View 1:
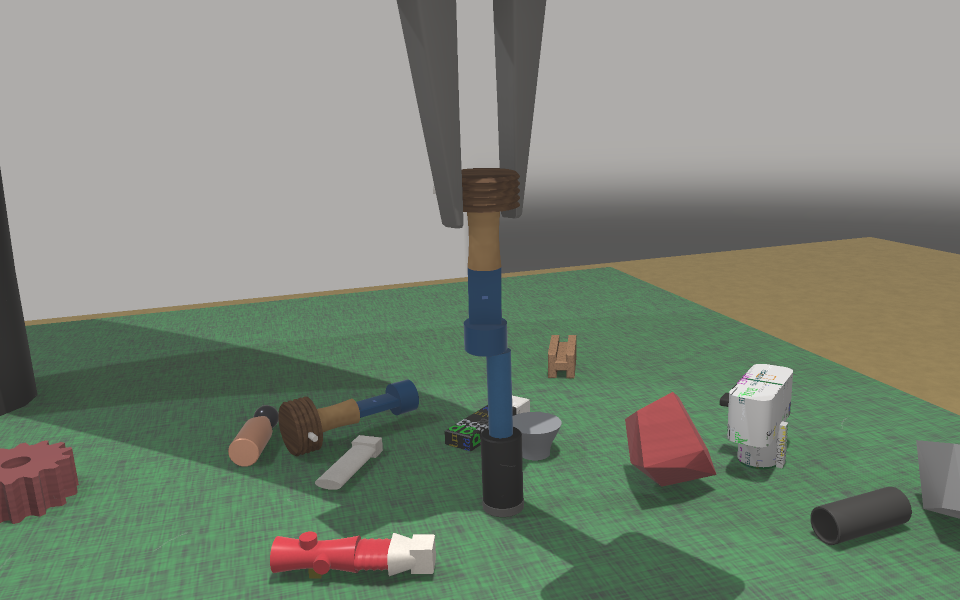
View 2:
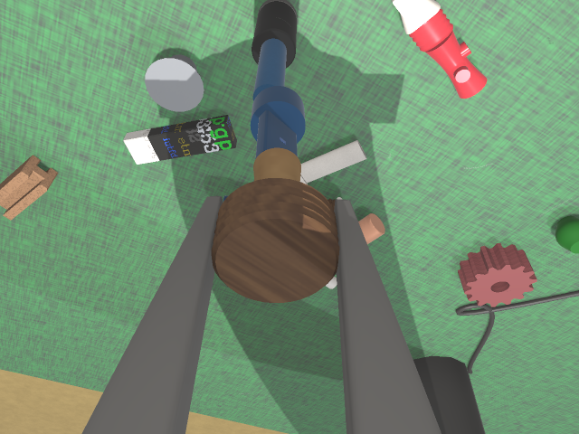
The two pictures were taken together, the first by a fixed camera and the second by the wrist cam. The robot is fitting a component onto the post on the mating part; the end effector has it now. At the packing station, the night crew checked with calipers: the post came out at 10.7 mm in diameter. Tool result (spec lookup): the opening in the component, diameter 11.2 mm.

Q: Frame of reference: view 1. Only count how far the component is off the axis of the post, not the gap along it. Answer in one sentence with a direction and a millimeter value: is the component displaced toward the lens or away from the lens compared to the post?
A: It is displaced 0.6 mm away from the lens.

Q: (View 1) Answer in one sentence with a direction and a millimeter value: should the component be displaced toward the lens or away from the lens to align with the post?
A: It should be displaced 0.6 mm toward the lens.

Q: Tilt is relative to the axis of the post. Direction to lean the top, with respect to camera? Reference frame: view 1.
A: Away from the camera.

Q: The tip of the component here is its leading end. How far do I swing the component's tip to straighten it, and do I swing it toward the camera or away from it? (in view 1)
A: 4°, toward the camera

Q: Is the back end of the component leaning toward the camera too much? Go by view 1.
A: Yes

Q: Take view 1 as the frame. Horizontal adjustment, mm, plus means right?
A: 5.3 mm

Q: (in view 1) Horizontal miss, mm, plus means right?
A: -5.3 mm

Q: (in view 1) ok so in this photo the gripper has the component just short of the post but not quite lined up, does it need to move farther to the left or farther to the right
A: farther to the right
